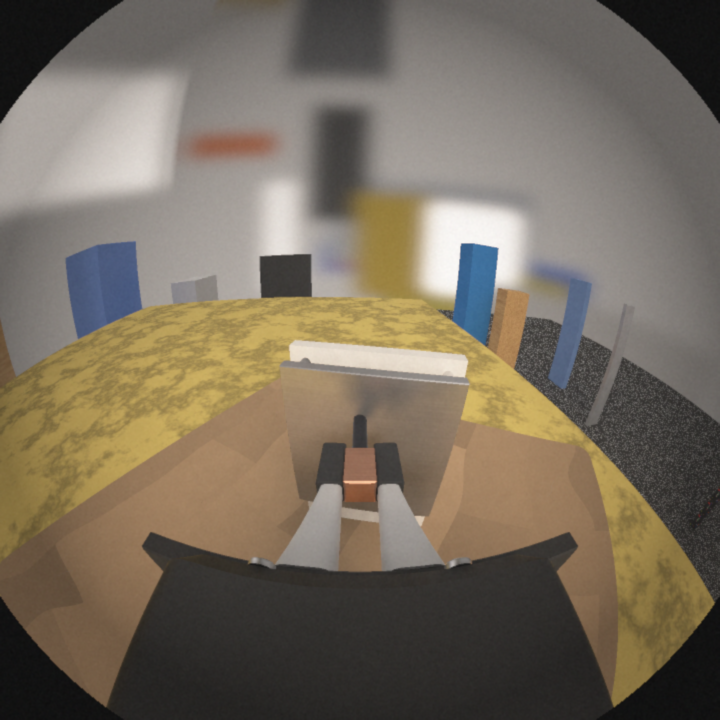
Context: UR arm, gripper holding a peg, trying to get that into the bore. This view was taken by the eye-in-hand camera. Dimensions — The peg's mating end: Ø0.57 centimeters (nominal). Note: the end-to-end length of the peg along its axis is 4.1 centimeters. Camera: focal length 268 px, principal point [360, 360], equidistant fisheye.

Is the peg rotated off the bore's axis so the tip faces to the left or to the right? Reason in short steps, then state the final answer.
Tip at [360, 420]
30 mm back along its center line: [360, 468]
If it were straight, that would be at [345, 472]
The difference has a component of 12.8 px to the right
At about 3.03 px/mm, that's 12.8 / 3.03 = 4.2 mm
Its tail end leans asin(4.2 / 30) = 8° that way, so its tip points to the left
Answer: Left
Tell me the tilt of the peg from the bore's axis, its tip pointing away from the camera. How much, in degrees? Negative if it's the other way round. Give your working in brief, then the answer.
If it were straight, the peg would be seen about 37° from end-on
It's seen about 32° from end-on
Its tail end leans 37 - 32 = 5° nearer to the camera, so its tip points further from the camera
Answer: 5
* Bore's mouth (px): [360, 420]
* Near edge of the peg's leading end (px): [361, 415]
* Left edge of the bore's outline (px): [353, 418]
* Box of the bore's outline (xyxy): [353, 414, 366, 425]
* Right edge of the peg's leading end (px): [366, 422]
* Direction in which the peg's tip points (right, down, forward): [0.00, -0.33, 0.95]
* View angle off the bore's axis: 37 deg
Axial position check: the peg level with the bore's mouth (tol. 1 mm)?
Yes
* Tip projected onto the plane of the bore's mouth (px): [360, 420]
